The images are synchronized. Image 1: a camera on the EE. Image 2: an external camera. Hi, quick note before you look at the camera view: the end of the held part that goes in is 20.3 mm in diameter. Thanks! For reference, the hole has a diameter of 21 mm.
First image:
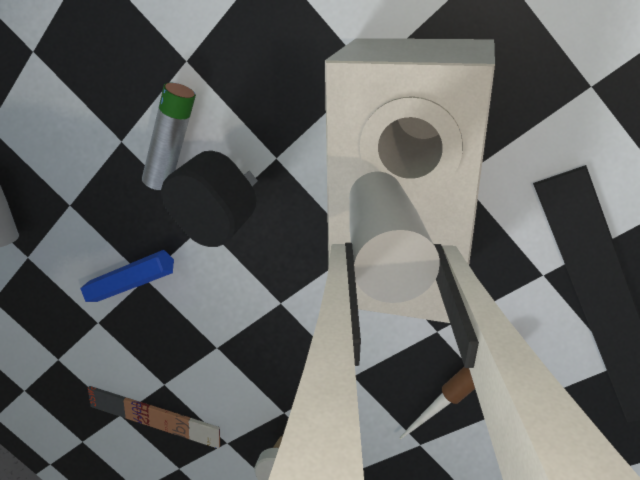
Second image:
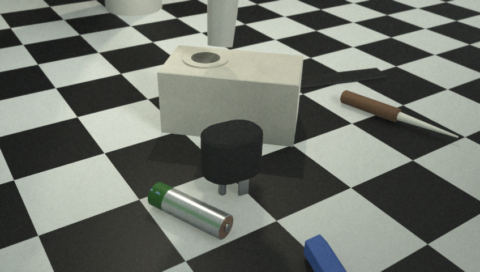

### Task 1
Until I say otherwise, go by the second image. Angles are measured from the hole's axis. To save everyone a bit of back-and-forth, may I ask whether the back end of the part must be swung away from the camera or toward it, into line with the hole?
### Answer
Toward
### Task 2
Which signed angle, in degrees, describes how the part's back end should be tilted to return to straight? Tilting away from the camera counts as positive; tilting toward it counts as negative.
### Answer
-17°
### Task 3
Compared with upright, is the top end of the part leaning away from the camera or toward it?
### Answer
away
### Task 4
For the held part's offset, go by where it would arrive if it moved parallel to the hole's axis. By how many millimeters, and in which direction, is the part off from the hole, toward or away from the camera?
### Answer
10.9 mm toward the camera
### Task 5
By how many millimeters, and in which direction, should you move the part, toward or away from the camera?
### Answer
10.9 mm away from the camera
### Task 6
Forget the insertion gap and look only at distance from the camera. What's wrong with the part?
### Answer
Too close to the camera.
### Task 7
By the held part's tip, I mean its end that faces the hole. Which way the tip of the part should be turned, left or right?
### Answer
It should be turned to the right.
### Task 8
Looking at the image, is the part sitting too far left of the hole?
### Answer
No
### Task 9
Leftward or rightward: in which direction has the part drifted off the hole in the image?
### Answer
Rightward
